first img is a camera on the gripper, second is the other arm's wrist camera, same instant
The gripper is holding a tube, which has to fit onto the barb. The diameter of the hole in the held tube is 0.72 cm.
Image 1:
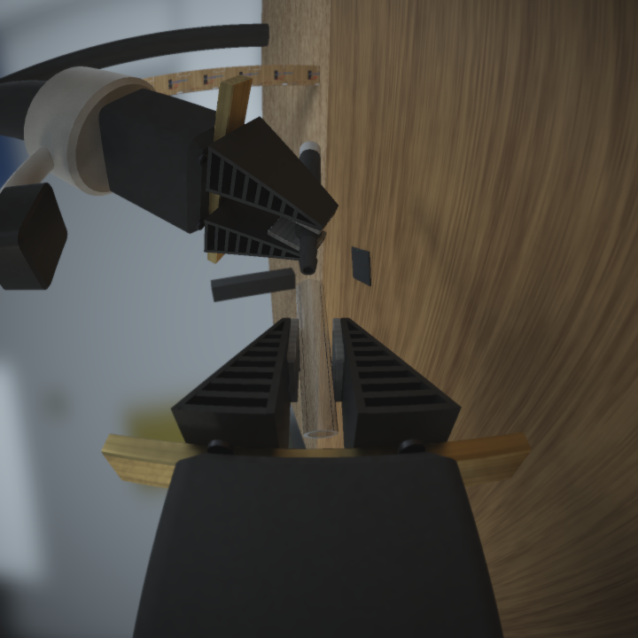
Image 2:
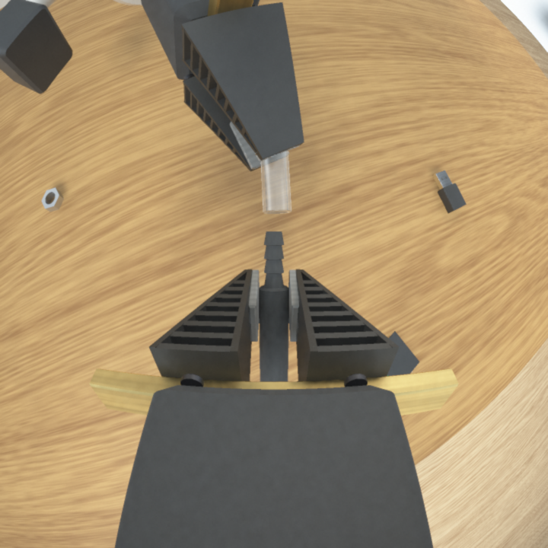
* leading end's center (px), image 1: [310, 287]
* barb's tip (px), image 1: [308, 270]
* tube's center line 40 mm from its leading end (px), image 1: [318, 400]
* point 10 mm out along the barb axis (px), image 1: [307, 294]
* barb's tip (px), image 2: [273, 231]
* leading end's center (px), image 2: [277, 212]
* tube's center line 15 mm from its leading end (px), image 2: [275, 169]
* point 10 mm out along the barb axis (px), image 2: [273, 201]
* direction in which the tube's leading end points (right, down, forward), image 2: [0.05, 1.00, 0.09]
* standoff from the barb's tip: 0.64 cm
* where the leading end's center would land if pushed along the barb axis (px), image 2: [277, 231]
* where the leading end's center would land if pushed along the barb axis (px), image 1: [310, 272]
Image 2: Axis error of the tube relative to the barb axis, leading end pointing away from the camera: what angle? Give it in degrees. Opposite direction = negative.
-3
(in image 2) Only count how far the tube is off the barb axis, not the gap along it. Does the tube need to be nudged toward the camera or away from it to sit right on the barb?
Toward it
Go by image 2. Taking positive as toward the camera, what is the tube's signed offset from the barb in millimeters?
-1.1 mm
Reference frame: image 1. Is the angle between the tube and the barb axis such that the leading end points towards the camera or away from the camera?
away
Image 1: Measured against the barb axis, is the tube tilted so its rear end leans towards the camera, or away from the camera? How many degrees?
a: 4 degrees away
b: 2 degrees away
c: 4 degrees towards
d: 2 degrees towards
d
